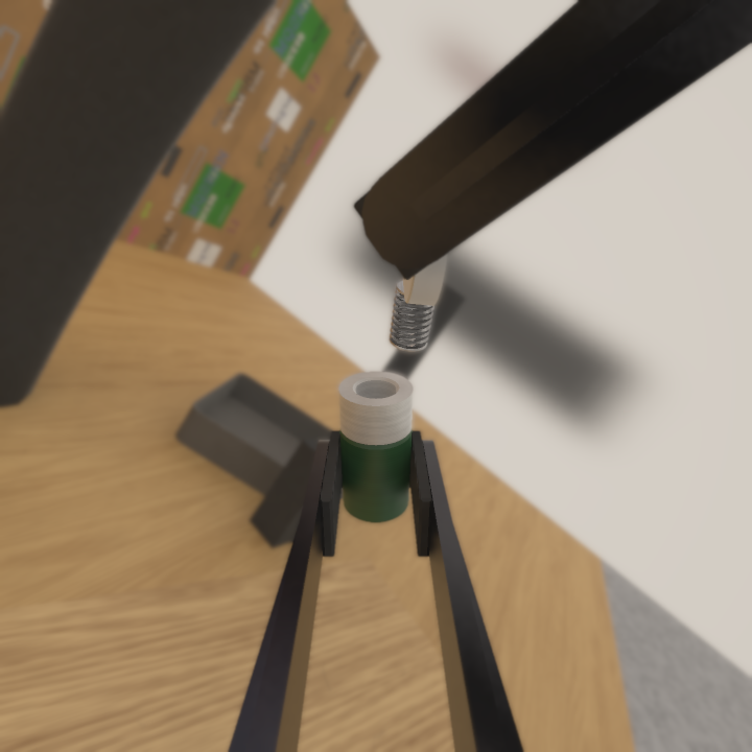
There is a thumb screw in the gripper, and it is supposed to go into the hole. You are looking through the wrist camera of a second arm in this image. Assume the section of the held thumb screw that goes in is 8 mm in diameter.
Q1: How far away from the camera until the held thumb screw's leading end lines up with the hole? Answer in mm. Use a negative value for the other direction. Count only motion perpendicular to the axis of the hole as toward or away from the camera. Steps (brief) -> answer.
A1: Tip at [407, 342], hole at [376, 387]
Gap along the axis ≈ 10.9 mm
Pushed straight in, it lands at [406, 391]
Its miss has a component of 3.4 px toward the camera
Scale that way ≈ 2.28 px/mm
Offset = 3.4 / 2.28 = 1.5 mm
So: 1.5
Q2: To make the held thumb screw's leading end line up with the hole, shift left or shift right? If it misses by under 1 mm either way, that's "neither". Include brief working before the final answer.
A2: Tip at [407, 342], hole at [376, 387]
Gap along the axis ≈ 10.9 mm
Pushed straight in, it lands at [406, 391]
Its miss has a component of 30.5 px right
Scale that way ≈ 4.82 px/mm
Offset = 30.5 / 4.82 = 6.3 mm
So: Left
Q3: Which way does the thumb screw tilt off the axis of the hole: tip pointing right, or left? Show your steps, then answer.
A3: Tip at [407, 342]
10 mm back along its center line: [415, 295]
If it were straight, that would be at [409, 292]
The difference has a component of 5.5 px right
At about 5.39 px/mm, that's 5.5 / 5.39 = 1.0 mm
Its tail end leans asin(1.0 / 10) = 6° that way, so its tip points left
So: Left
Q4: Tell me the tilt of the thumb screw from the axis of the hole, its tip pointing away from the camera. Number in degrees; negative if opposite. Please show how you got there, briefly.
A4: Tip at [407, 342]
10 mm back along its center line: [415, 295]
If it were straight, that would be at [409, 292]
The difference has a component of 2.0 px toward the camera
At about 1.64 px/mm, that's 2.0 / 1.64 = 1.2 mm
Its tail end leans asin(1.2 / 10) = 7° that way, so its tip points away from the camera
So: 7
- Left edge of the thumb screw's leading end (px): [388, 340]
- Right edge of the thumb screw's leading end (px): [427, 344]
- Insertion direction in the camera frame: [0.00, 0.89, 0.45]
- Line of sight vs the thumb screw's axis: 61°
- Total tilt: 9°
